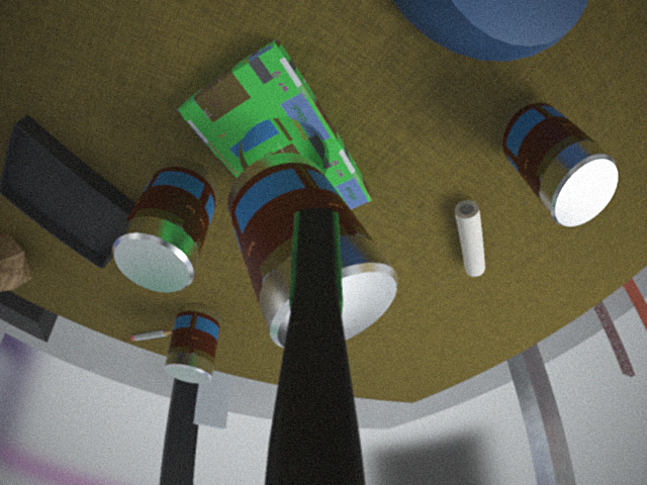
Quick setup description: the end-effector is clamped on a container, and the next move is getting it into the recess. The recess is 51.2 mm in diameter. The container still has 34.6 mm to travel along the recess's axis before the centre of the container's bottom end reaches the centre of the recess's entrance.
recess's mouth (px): (281, 159)
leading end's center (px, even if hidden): (276, 195)
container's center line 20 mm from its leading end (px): (289, 220)
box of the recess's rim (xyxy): [238, 119, 325, 193]
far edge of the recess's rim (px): (277, 193)
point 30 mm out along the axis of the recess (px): (277, 189)
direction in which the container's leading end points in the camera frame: [-0.39, -0.67, 0.63]
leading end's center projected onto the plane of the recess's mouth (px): (281, 159)
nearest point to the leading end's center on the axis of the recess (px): (276, 195)
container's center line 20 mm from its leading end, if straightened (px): (273, 222)
